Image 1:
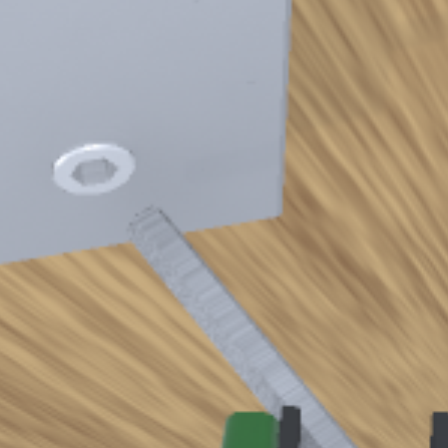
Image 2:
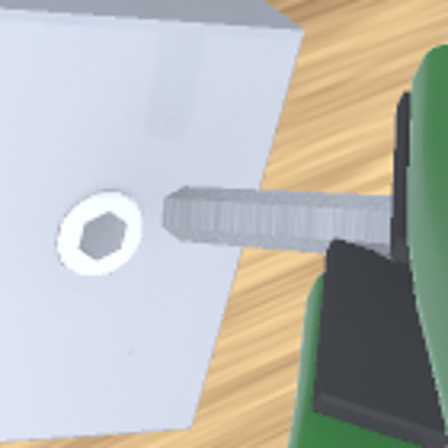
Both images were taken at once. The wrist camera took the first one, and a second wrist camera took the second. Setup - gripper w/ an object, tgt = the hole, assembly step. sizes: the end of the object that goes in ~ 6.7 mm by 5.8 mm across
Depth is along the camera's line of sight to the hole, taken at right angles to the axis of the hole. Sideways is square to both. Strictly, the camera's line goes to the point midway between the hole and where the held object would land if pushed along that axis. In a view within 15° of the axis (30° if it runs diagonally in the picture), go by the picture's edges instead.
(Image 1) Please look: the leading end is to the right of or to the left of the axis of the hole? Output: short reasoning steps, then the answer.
Leading end at [143, 221], hole at [94, 172]
Gap along the axis ≈ 5.0 mm
Pushed straight in, it lands at [137, 192]
Its miss has a component of 38.4 px to the right
Scale that way ≈ 7.04 px/mm
Offset = 38.4 / 7.04 = 5.5 mm
Final answer: right
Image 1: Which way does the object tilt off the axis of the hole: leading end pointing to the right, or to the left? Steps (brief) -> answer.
Leading end at [143, 221]
30 mm back along its center line: [267, 374]
If it were straight, that would be at [181, 407]
The difference has a component of 92.2 px to the right
At about 7.37 px/mm, that's 92.2 / 7.37 = 12.5 mm
Its tail end leans asin(12.5 / 30) = 25° that way, so its leading end points to the left
Final answer: left
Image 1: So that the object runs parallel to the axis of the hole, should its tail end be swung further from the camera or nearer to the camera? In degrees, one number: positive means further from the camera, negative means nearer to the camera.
-2
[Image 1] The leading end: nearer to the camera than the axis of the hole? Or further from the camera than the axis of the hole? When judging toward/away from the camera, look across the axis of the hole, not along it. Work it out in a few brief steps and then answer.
Image 1: leading end at [143, 221], hole at [94, 172]
Image 2: leading end at [180, 213], hole at [103, 236]
Let g be the gap along the axis, d the offset away from image 1's camera, and s the offset to the right in image 1
s ≈ 5.5 mm
In image 1 it looks 8.0 mm out along the axis: 0.83 g + 0.56 d - 0.01 s = 8.0
In image 2 it looks 8.7 mm across the axis (right is positive): 0.66 d + 0.75 s = 8.7
Solving: g = 5.0 mm, d = 6.9 mm
Final answer: further
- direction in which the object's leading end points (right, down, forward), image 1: [-0.60, -0.73, 0.33]
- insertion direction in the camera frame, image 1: [-0.21, -0.88, 0.43]
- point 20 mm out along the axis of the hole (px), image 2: [178, 316]
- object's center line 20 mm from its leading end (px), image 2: [275, 220]
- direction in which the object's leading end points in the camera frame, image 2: [-0.59, 0.02, 0.81]
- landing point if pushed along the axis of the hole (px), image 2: [161, 195]
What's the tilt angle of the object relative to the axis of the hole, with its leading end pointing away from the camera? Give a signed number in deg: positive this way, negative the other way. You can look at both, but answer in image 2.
15
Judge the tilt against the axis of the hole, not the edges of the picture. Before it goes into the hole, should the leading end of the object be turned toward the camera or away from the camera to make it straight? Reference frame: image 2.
toward
